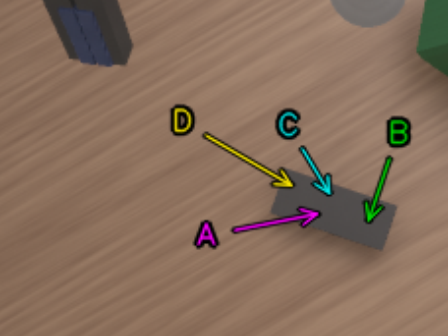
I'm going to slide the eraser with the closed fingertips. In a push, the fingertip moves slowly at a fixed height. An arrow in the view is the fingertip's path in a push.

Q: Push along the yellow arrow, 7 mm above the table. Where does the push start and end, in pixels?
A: From [205, 135] to [291, 185]

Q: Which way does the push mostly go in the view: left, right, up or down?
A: right

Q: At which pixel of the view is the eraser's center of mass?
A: [334, 210]

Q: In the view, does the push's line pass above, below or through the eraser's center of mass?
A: Through it

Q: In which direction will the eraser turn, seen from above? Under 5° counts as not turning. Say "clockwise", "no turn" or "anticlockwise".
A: no turn
